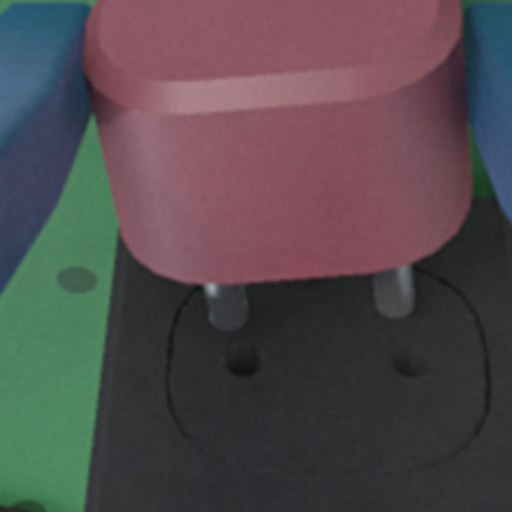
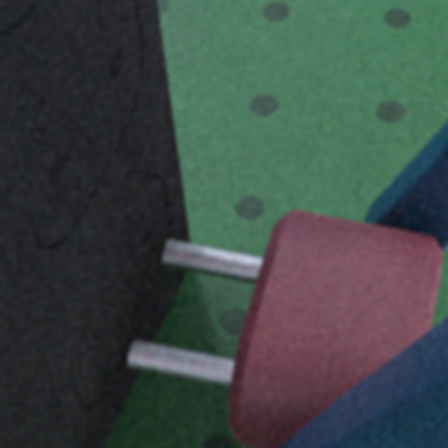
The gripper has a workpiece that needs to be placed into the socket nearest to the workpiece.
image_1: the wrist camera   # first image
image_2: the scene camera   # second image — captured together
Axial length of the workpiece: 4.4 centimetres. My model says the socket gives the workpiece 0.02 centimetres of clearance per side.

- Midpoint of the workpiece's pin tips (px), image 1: (312, 312)
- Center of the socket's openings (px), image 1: (327, 359)
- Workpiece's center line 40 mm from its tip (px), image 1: (272, 37)
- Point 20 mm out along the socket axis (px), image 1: (331, 237)
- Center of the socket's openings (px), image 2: (123, 290)
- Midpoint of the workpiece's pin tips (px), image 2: (146, 301)
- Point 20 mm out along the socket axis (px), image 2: (244, 324)
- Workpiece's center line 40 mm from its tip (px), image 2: (395, 350)
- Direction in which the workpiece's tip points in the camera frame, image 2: [-0.98, -0.19, 0.04]
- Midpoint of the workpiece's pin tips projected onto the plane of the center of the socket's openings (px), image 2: (130, 296)
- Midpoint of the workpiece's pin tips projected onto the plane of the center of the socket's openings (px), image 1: (312, 328)

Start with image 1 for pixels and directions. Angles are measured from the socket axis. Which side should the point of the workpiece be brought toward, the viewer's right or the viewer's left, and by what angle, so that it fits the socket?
The viewer's left, 6°

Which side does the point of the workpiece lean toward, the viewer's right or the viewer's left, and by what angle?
The viewer's right, 6°

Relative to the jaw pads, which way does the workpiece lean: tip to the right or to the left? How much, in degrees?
Right, 6°

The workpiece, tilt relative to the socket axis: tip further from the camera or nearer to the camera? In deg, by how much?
Nearer, 2°

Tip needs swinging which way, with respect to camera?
Away from the camera.

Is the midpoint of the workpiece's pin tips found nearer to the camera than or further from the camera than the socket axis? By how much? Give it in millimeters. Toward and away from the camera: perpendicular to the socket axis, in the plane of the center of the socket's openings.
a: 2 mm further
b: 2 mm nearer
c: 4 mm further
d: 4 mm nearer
c

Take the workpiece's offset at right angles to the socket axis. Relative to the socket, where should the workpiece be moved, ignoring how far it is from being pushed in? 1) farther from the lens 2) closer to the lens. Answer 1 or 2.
2

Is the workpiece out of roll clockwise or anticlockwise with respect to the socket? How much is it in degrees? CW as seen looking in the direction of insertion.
Anticlockwise, 1°

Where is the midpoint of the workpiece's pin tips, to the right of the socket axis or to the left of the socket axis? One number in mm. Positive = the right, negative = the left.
-2

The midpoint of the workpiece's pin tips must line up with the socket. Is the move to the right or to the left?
Right

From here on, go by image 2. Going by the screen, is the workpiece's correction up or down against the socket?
The correction is up on the screen.

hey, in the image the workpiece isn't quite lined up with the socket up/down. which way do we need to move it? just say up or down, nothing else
up

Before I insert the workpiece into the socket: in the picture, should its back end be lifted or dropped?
Dropped

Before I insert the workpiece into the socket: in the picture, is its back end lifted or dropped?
Lifted
